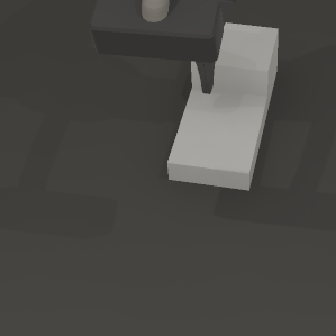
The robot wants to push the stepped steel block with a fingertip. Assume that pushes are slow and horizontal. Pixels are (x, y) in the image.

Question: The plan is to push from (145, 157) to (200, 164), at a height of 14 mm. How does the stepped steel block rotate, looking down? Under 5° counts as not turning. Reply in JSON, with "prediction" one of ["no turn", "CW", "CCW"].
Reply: {"prediction": "CCW"}

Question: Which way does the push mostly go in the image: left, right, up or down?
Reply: right
